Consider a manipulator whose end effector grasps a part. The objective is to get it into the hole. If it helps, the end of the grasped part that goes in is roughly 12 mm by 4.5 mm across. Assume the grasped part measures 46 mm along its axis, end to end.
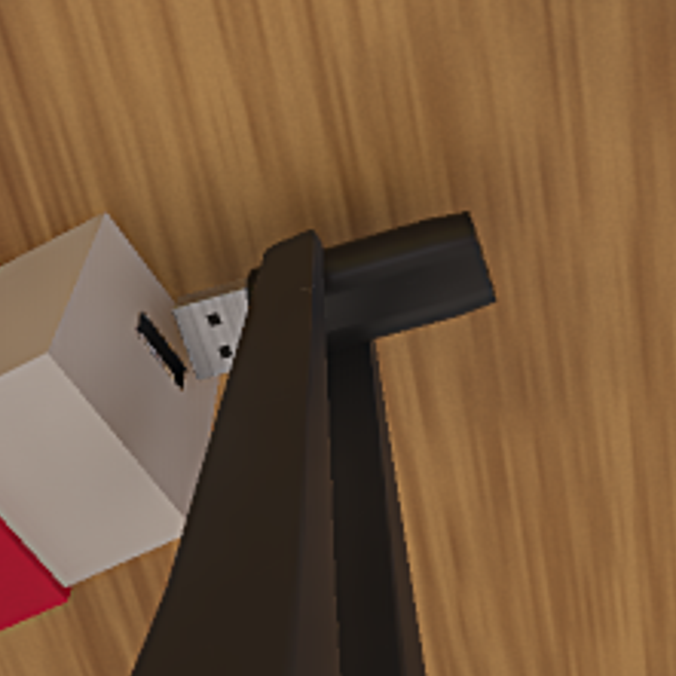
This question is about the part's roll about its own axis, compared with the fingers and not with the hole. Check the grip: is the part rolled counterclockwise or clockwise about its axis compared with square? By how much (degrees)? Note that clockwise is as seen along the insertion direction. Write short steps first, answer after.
Across its tip, its midline runs from (174, 302) to (200, 374)
Square in the fingers, that would run from (172, 307) to (202, 368)
So it's rolled about 13° clockwise
=> Clockwise, 13°
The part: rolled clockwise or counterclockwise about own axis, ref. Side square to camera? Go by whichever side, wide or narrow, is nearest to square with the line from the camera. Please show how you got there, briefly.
Across its tip, its midline runs from (174, 302) to (200, 374)
Square to the camera, that would run from (178, 298) to (196, 379)
So it's rolled about 22° counterclockwise
=> Counterclockwise
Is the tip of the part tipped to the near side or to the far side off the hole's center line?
Near side
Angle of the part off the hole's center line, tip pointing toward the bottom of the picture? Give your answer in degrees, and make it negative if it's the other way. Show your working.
Tip at (187, 338)
30 mm back along its center line: (375, 286)
If it were straight, that would be at (359, 255)
The difference has a component of 35.1 px toward the bottom of the picture
At about 7.0 px/mm, that's 35.1 / 7.0 = 5.0 mm
Its tail end leans asin(5.0 / 30) = 10° that way, so its tip points toward the top of the picture
=> -10
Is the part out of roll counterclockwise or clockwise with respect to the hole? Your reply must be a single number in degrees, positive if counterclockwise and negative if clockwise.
-13
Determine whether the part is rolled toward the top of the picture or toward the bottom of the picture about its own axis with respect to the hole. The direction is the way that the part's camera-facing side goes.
Up
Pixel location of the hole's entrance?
(161, 350)
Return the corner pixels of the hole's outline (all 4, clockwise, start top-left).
(142, 311), (186, 368), (181, 390), (136, 331)
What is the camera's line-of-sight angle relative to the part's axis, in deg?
70°
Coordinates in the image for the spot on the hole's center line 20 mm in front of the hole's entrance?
(274, 296)
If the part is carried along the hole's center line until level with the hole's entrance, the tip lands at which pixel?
(162, 350)
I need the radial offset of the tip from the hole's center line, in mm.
0.1 mm
